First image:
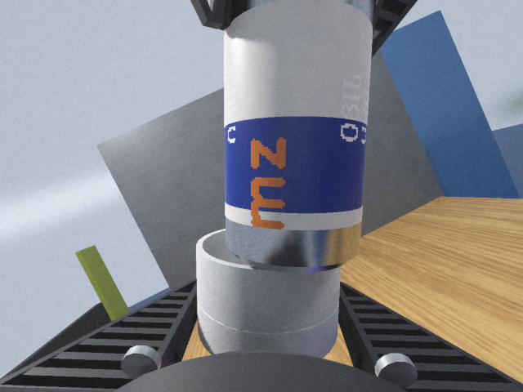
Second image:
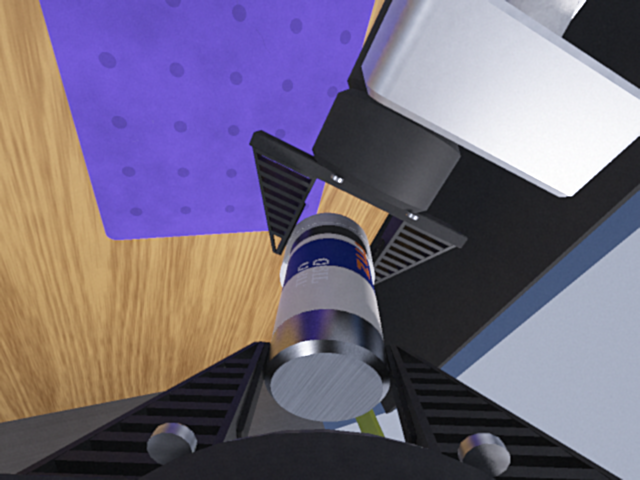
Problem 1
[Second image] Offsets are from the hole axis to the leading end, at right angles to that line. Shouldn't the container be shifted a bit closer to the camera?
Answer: No
